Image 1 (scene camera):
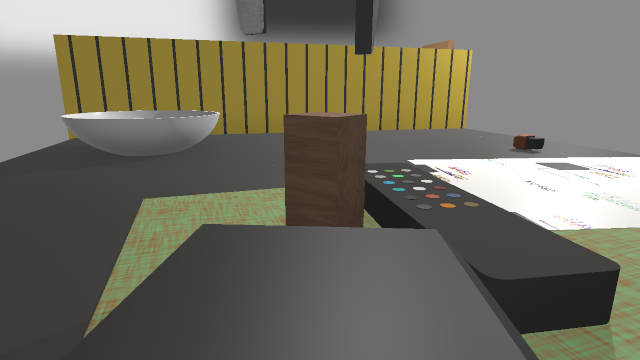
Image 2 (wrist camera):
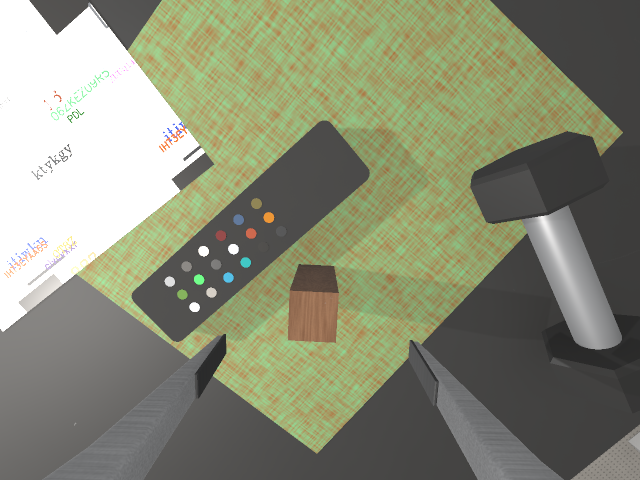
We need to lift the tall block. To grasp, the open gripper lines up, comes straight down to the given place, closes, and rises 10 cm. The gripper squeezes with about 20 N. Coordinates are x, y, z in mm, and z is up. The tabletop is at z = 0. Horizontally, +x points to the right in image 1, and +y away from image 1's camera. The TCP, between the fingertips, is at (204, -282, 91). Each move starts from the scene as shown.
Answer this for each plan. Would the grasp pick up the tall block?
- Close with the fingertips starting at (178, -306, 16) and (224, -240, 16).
Yes
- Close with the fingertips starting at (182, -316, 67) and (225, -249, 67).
No
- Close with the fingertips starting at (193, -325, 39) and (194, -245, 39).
No
